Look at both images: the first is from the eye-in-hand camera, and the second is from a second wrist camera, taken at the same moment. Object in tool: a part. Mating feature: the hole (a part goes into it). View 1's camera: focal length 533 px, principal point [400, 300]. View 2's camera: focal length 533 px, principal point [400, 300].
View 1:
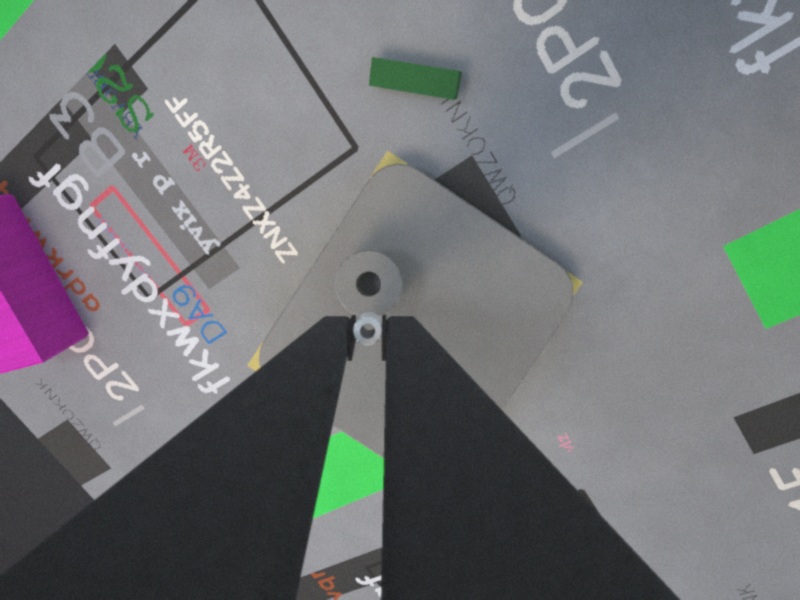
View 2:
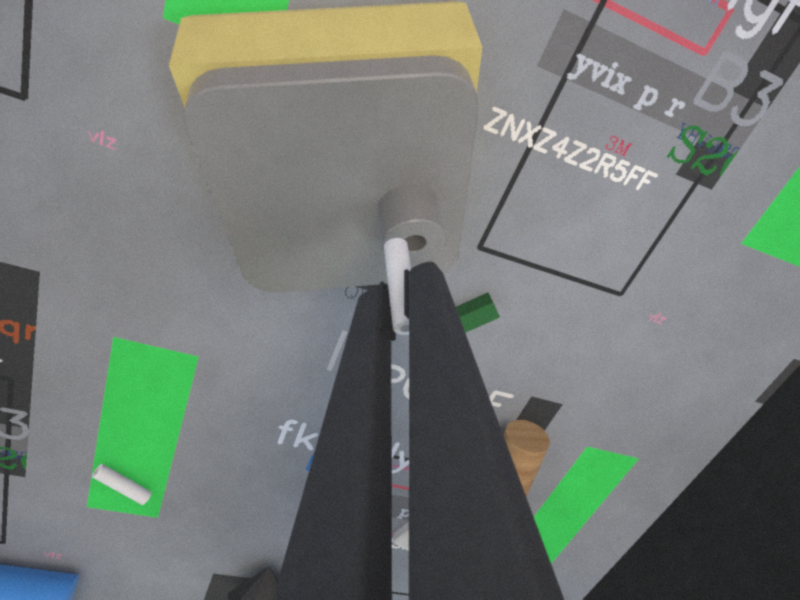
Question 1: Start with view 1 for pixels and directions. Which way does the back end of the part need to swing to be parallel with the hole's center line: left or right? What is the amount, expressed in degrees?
1.4° left

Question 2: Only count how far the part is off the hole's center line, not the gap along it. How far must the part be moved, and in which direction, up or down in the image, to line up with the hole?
11.2 mm up

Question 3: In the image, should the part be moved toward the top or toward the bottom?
Top

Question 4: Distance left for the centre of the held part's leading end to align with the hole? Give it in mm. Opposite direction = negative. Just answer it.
0.5

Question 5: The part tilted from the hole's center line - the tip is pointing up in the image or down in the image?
Down

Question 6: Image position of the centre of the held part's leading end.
[369, 323]

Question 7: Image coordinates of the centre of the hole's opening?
[368, 283]

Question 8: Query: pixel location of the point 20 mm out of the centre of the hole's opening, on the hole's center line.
[365, 285]

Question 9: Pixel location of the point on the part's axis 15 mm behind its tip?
[368, 327]

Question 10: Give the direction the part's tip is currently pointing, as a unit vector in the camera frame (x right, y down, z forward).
[-0.04, -0.02, 1.00]

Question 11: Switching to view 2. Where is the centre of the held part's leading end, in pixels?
[395, 245]

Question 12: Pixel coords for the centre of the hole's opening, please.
[414, 243]

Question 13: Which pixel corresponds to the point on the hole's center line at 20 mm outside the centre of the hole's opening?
[422, 295]

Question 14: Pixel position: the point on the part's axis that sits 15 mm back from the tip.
[401, 288]

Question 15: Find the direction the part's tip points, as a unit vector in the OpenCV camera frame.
[-0.10, -0.83, 0.55]

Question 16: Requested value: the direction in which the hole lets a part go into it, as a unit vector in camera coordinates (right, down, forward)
[-0.11, -0.81, 0.58]

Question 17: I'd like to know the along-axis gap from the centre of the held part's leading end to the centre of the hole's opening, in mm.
8.3

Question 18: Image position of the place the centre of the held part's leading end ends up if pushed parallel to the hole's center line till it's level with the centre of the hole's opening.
[392, 224]

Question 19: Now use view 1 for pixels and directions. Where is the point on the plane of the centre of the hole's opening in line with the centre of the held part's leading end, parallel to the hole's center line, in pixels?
[370, 321]

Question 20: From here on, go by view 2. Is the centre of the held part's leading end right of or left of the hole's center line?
Left

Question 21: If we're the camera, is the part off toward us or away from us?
toward us
